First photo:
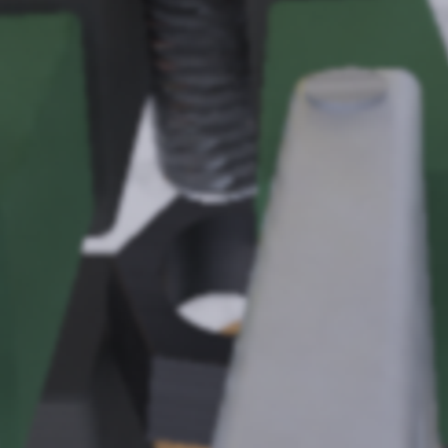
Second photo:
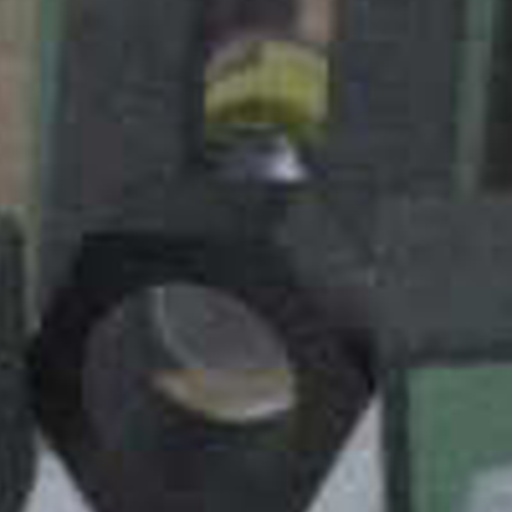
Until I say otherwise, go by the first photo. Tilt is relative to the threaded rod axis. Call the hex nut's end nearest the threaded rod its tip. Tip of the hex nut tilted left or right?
Right
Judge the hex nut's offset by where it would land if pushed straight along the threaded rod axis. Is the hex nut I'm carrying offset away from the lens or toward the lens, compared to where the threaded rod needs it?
It's offset toward the lens.
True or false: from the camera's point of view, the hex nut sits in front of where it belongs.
True
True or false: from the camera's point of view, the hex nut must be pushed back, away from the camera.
True
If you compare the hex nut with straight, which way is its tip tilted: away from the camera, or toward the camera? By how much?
Toward the camera, 6 degrees
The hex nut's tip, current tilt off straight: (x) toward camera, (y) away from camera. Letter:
x
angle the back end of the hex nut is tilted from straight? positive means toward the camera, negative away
-6°
